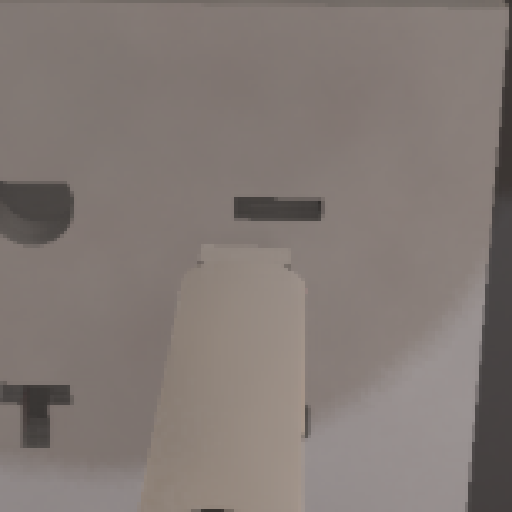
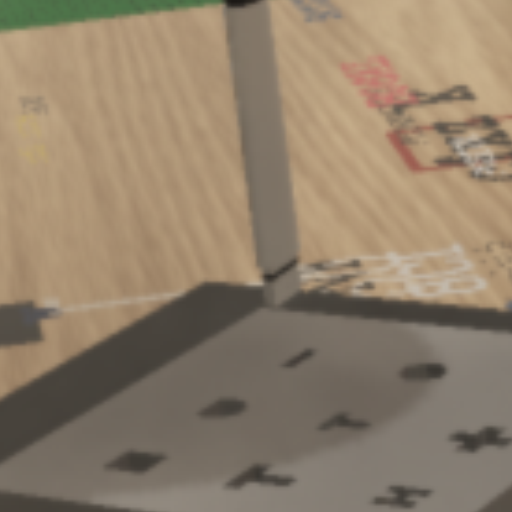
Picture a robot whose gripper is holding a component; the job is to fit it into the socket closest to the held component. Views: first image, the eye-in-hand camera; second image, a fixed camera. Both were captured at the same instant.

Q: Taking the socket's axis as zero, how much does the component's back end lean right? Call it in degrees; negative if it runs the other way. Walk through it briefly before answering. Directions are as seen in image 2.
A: Leading end at (283, 297)
30 mm back along its center line: (256, 84)
If it were straight, that would be at (262, 80)
The difference has a component of 6.5 px left
At about 7.61 px/mm, that's 6.5 / 7.61 = 0.9 mm
Its back end leans asin(0.9 / 30) = 2° that way, so its leading end points right
Answer: -2
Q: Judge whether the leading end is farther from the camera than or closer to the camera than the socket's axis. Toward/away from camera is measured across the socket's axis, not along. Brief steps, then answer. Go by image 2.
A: Image 2: leading end at (283, 297), socket at (299, 358)
Image 1: leading end at (246, 255), socket at (278, 209)
Let g be the gap along the axis, d the offset away from image 2's camera, and s the offset to the right in image 2
s ≈ -1.3 mm
In image 2 it looks 8.3 mm out along the axis: 0.95 g + 0.32 d = 8.3
In image 1 it looks -2.9 mm across the axis (right is positive): 0.91 d + 0.42 s = -2.9
Solving: g = 9.6 mm, d = -2.6 mm
Answer: Closer
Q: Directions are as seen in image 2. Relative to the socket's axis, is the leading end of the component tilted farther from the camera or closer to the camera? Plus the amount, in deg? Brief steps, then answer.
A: Leading end at (283, 297)
30 mm back along its center line: (256, 84)
If it were straight, that would be at (262, 80)
The difference has a component of 3.0 px closer to the camera
At about 1.87 px/mm, that's 3.0 / 1.87 = 1.6 mm
Its back end leans asin(1.6 / 30) = 3° that way, so its leading end points farther from the camera
Answer: Farther, 3 degrees
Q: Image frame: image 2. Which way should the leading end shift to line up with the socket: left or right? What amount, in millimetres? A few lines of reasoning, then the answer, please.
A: Leading end at (283, 297), socket at (299, 358)
Gap along the axis ≈ 9.7 mm
Pushed straight in, it lands at (290, 365)
Its miss has a component of 9.7 px left
Scale that way ≈ 7.29 px/mm
Offset = 9.7 / 7.29 = 1.3 mm
Answer: Right, 1.3 mm
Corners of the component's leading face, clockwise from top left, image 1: (201, 244), (291, 247), (291, 267), (201, 263)
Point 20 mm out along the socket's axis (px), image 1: (289, 307)
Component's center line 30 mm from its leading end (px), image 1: (227, 444)
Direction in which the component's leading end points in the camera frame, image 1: [0.08, -0.36, 0.93]
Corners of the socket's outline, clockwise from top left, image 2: (280, 366), (307, 349), (319, 350), (292, 367)
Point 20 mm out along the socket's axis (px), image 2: (285, 217)
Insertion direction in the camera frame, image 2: [0.09, 0.90, 0.42]
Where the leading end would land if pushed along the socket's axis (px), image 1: (243, 211)
